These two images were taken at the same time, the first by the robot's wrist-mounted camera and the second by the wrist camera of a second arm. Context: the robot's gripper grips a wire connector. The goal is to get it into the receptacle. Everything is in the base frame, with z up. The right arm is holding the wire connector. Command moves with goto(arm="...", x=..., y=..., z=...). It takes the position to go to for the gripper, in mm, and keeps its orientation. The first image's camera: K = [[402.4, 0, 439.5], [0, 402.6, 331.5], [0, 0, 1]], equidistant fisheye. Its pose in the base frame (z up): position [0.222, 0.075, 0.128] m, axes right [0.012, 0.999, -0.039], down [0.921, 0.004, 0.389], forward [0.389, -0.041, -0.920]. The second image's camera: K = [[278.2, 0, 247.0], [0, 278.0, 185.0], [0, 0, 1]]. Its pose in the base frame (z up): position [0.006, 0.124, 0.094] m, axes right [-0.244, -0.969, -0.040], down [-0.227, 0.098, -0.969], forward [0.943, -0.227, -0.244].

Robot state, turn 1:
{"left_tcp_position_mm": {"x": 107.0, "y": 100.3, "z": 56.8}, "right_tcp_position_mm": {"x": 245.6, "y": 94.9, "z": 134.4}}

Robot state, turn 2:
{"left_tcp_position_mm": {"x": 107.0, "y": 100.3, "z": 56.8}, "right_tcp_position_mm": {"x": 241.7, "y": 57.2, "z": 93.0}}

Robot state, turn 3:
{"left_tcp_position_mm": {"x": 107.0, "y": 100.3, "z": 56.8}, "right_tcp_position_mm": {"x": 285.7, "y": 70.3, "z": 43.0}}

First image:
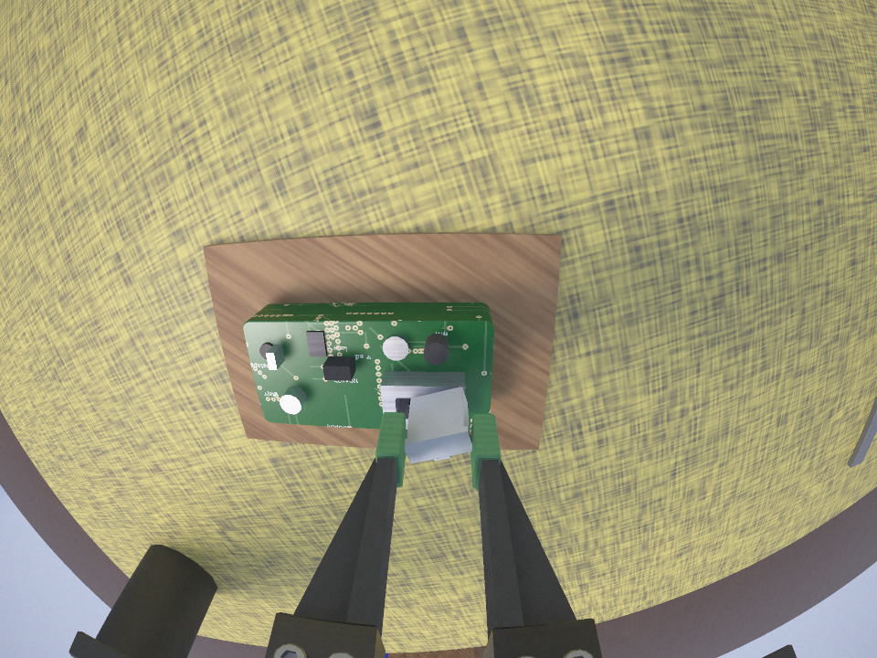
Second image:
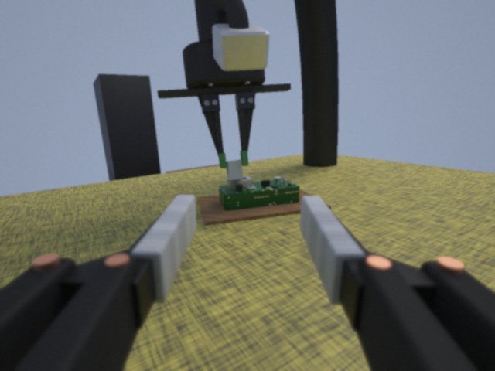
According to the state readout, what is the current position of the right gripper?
{"x": 285.7, "y": 70.3, "z": 43.0}
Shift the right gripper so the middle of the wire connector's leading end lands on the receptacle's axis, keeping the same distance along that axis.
goto(arm="right", x=289.0, y=65.5, z=43.0)
